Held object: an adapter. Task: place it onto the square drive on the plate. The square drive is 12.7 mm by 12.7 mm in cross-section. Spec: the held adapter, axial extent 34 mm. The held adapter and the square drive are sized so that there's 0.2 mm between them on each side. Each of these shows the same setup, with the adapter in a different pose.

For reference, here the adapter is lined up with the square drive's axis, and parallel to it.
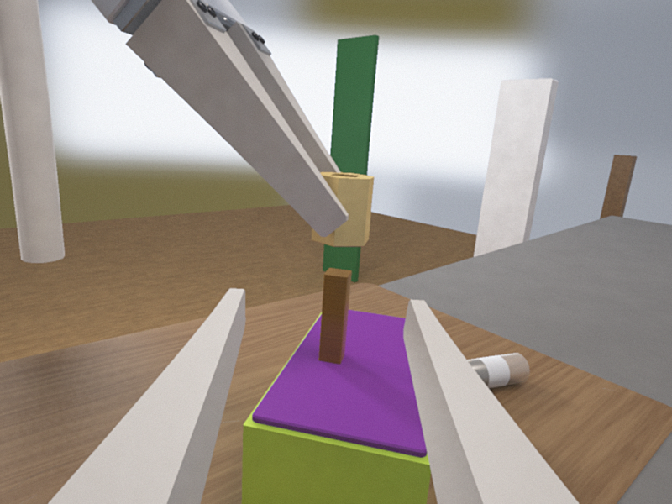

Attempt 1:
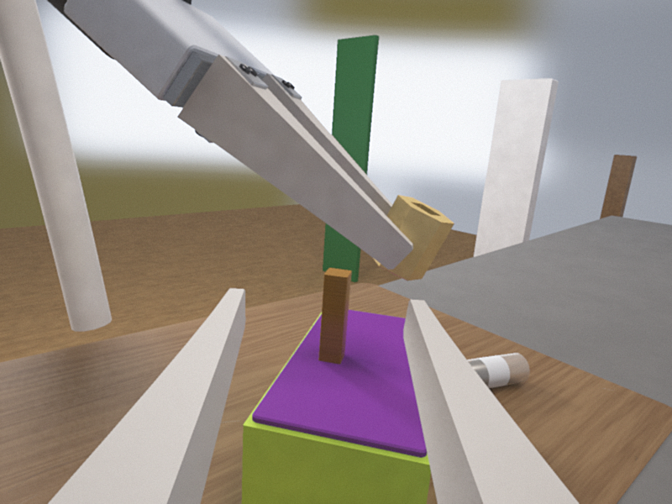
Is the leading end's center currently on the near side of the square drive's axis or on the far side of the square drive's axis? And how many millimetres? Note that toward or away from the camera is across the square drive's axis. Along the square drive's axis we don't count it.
1.6 mm to the near side

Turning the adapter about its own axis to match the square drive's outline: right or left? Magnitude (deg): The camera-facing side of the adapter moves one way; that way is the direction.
27° right

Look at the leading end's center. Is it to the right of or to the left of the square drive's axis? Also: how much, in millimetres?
29.4 mm right
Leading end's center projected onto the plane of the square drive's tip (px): [393, 278]
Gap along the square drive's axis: 7.2 mm

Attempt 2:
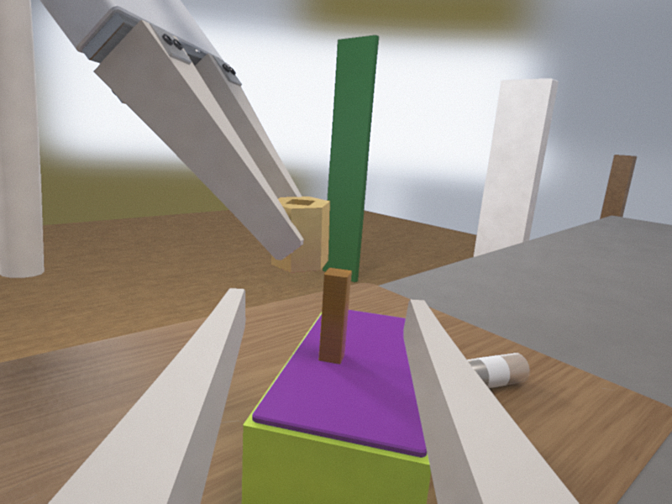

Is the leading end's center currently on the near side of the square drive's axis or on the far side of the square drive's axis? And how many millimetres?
6.1 mm to the far side

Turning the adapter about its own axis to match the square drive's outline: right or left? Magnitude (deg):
0°

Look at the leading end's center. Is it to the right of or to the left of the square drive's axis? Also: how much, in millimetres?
20.8 mm left
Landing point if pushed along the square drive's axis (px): [299, 266]
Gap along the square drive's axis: 2.3 mm

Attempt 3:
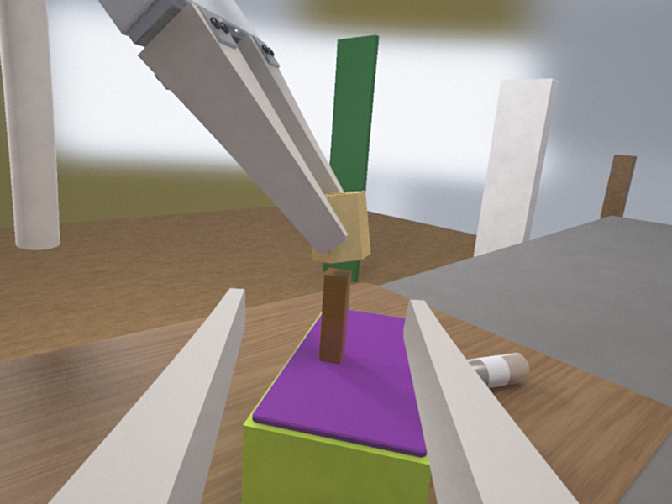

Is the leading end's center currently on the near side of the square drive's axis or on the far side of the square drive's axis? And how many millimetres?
0.4 mm to the far side

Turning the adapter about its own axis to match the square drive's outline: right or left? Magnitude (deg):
7° right

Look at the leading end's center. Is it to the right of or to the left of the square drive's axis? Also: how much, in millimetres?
1.5 mm right
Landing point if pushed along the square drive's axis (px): [340, 272]
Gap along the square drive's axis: 8.3 mm

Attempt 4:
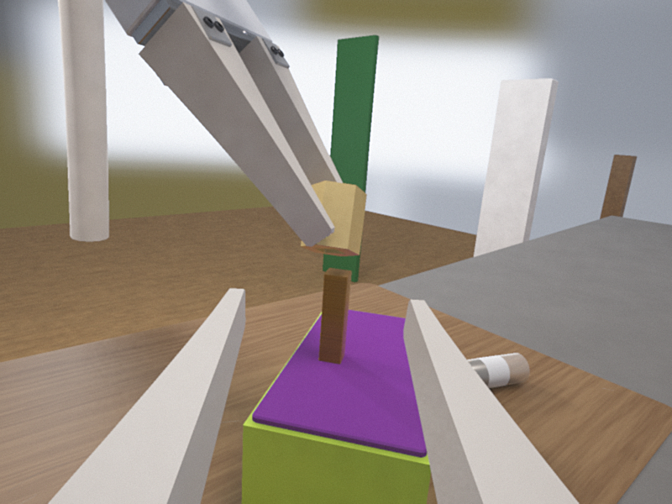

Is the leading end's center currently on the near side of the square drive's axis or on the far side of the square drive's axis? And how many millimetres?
1.0 mm to the far side

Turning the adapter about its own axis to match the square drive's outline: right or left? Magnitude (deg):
14° right

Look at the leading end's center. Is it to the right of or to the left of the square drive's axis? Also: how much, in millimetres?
5.1 mm left
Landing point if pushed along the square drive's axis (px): [328, 271]
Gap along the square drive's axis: 11.3 mm

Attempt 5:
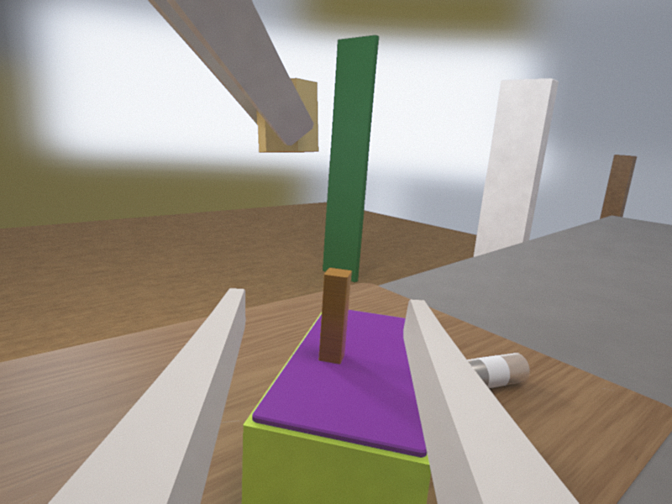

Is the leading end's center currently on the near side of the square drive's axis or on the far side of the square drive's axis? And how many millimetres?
6.7 mm to the far side

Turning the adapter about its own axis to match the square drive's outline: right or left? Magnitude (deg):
36° left

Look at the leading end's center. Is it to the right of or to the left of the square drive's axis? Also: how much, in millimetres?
29.5 mm left
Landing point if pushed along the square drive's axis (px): [283, 265]
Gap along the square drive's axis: 60.7 mm

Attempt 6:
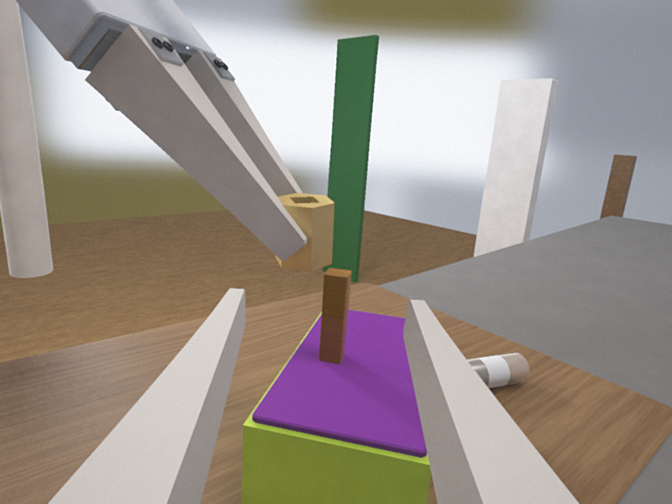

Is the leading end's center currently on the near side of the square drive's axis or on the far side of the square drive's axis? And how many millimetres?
4.9 mm to the far side

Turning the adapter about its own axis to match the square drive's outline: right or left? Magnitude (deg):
31° left

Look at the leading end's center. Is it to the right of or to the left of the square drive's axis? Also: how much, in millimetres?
19.1 mm left
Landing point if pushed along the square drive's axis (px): [302, 267]
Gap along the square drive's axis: 4.0 mm

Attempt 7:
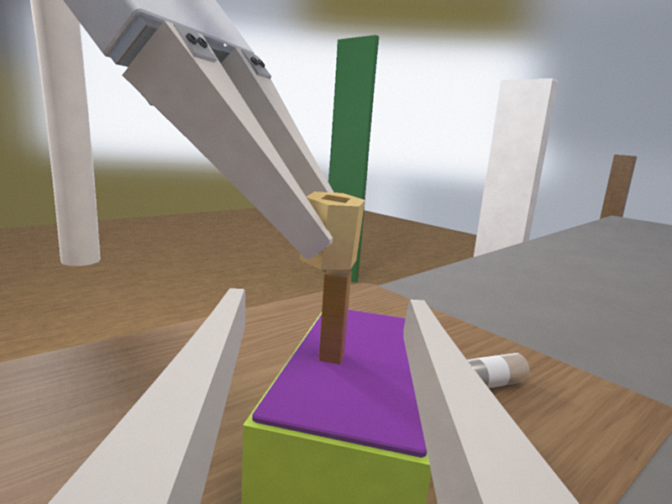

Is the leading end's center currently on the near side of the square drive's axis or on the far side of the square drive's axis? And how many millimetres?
0.9 mm to the far side

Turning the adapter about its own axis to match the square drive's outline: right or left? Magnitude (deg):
0°

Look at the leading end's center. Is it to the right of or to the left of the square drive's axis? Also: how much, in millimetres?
5.6 mm left
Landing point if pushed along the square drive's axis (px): [327, 271]
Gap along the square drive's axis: 6.2 mm
